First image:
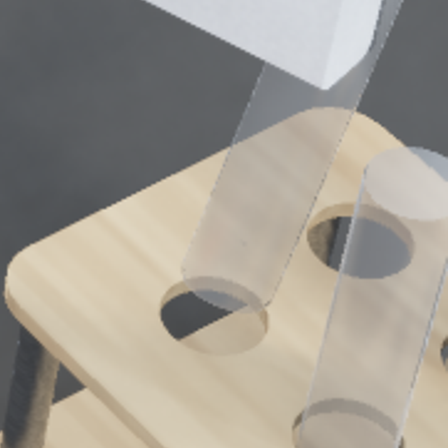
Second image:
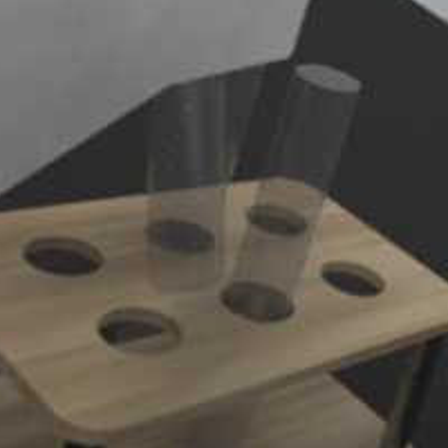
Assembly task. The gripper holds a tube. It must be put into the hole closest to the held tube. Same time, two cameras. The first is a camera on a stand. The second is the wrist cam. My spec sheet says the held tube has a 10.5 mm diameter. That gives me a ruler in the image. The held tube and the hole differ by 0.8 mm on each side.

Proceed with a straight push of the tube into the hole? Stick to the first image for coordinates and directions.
Not yet. Swing the tube's tail end 9° to the left and 18° toward the viewer, pivoting on its tip. Shift the tube 4.3 mm away from the viewer. Then slide it straight in.
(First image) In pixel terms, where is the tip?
(224, 288)
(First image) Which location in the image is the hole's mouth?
(214, 315)
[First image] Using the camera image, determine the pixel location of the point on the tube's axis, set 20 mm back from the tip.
(289, 134)
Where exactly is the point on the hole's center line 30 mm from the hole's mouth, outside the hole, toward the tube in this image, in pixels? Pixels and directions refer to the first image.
(256, 122)
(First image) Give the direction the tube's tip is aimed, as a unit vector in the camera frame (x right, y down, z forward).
[-0.23, 0.84, 0.48]
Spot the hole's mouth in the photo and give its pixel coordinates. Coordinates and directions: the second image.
(140, 330)
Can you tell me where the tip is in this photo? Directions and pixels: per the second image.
(187, 282)
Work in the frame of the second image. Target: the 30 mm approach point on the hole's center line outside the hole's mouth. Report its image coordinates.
(196, 141)
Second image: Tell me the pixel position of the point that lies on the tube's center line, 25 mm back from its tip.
(185, 110)
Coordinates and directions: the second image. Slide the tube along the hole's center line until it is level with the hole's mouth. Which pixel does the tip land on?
(170, 337)
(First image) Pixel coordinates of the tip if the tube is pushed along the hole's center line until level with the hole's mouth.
(212, 343)
